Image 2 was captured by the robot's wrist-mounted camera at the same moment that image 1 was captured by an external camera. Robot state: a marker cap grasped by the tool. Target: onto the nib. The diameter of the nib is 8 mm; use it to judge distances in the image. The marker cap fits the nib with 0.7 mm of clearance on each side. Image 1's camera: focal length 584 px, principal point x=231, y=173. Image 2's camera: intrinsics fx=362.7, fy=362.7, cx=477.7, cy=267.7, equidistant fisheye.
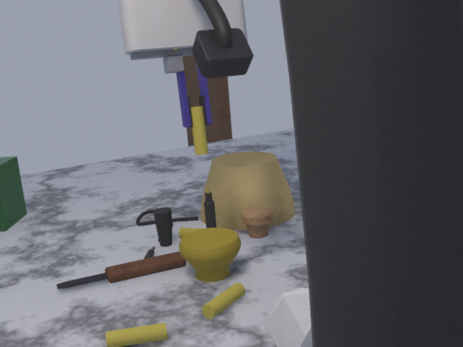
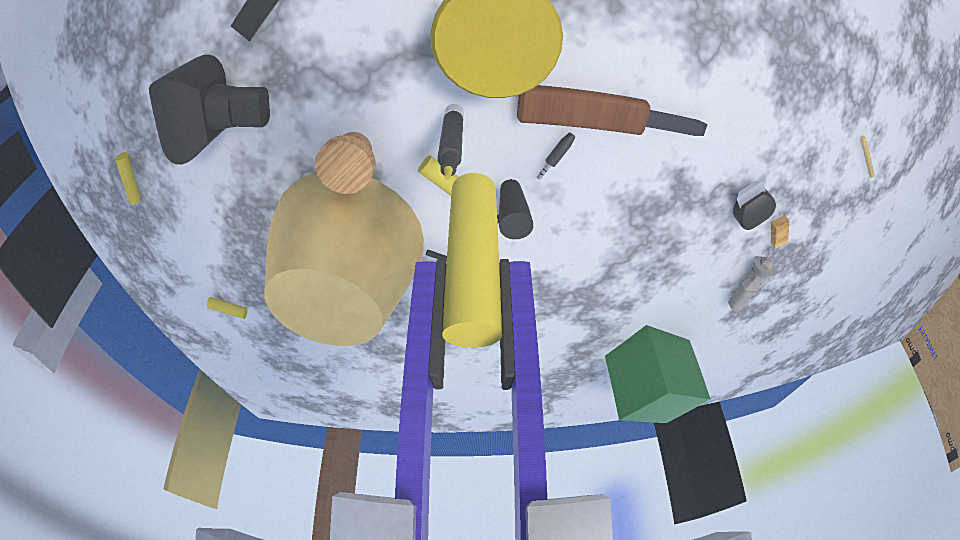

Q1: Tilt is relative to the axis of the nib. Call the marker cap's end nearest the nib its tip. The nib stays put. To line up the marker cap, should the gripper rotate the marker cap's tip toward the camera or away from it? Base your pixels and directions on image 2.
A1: Rotate the tip 7.8° away from the camera.

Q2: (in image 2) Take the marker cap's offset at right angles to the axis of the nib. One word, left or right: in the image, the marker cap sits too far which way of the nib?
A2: right

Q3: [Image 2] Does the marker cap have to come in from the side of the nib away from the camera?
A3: No

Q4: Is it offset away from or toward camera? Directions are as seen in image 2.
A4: Toward

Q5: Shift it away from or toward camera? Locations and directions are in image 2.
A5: Away
